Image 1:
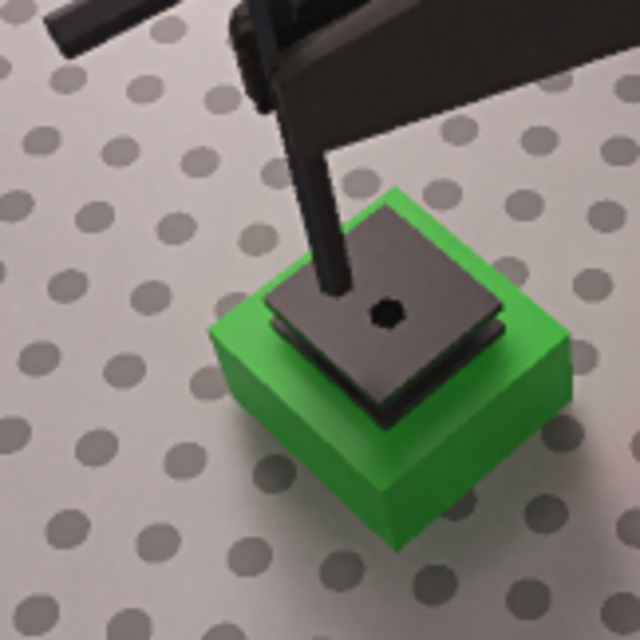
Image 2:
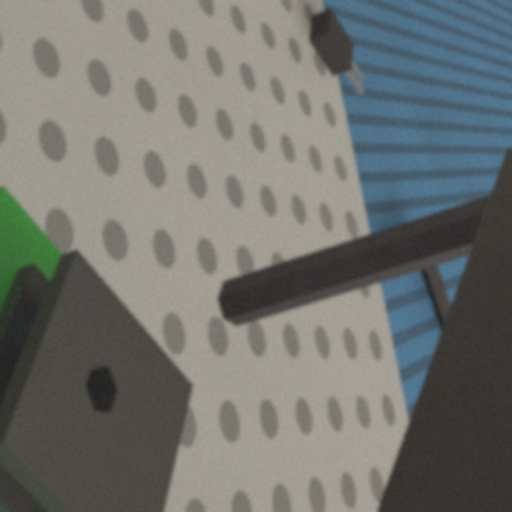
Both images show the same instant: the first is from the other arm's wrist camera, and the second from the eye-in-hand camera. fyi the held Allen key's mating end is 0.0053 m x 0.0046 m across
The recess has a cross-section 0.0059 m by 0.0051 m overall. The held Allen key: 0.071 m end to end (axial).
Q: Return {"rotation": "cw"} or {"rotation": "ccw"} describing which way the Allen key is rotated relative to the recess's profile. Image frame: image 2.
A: {"rotation": "cw"}

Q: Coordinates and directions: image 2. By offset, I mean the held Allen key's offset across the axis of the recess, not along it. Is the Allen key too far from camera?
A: Yes

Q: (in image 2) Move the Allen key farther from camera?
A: No

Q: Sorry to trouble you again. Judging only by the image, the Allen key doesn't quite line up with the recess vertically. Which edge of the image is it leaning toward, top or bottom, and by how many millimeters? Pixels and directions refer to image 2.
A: Top, 4.9 mm

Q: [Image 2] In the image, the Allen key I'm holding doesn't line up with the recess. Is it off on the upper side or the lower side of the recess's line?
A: upper
